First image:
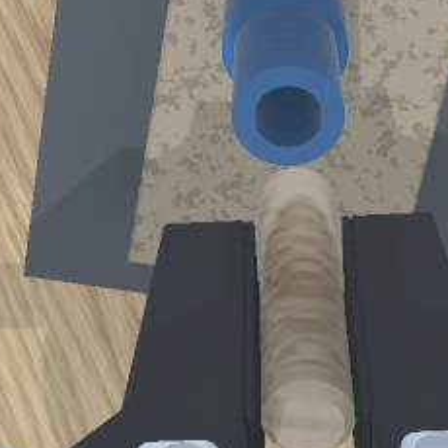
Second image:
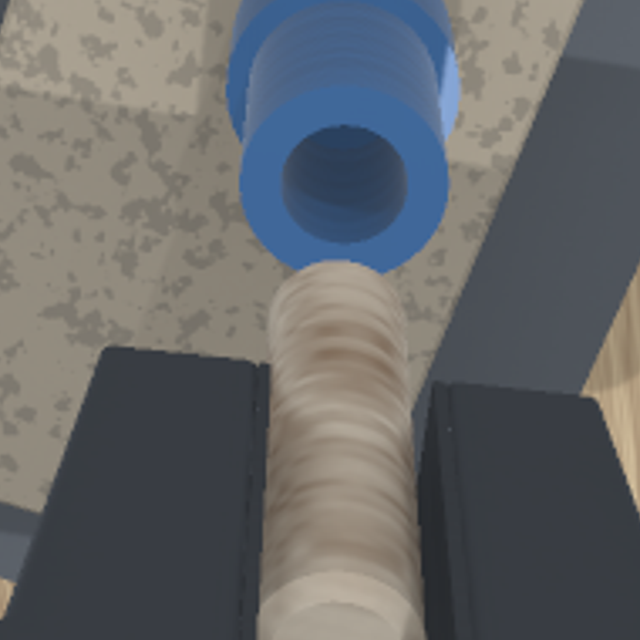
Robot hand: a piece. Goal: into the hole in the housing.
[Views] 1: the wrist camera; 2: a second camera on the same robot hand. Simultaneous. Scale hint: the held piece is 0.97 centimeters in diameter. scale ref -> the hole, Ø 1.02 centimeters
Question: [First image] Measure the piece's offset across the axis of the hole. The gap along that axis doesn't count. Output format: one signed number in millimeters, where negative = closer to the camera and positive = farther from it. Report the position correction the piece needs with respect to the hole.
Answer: 0.9
